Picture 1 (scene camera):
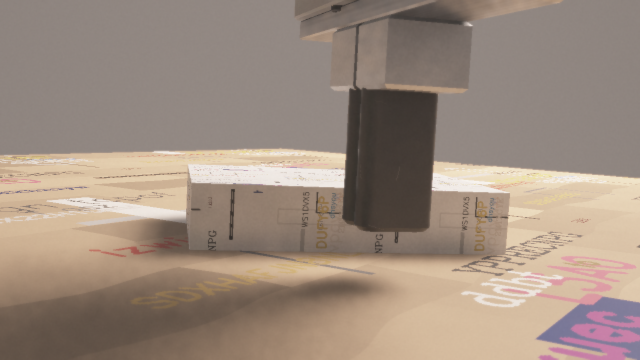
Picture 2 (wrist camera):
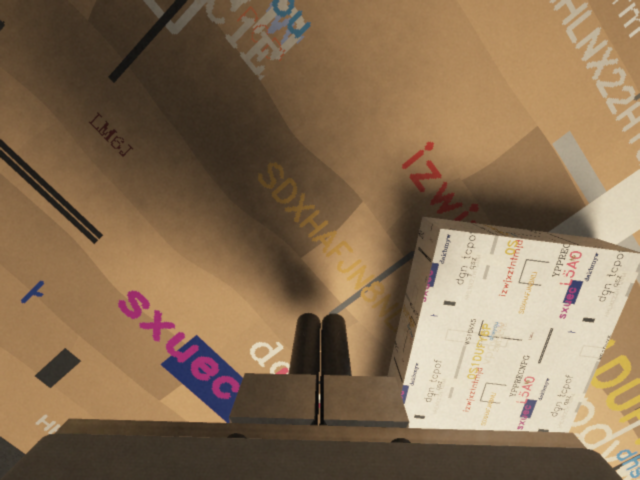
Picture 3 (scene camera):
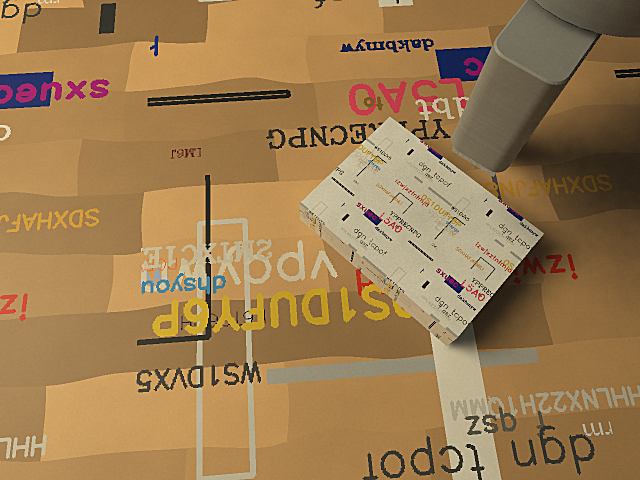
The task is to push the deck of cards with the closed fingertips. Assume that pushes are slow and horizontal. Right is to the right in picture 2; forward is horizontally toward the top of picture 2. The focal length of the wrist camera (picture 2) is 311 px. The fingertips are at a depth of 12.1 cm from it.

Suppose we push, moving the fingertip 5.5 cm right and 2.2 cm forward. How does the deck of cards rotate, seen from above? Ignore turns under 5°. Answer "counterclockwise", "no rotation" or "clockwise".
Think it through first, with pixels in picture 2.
The push goes from [320, 334] to [470, 282].
In picture 2, it goes mostly right.
The center of mass is at [488, 350]. Projected to the push's height, it's at [493, 355].
The push's line passes above the center of mass.
Pushing right, above the center of mass, turns it clockwise.
Answer: clockwise
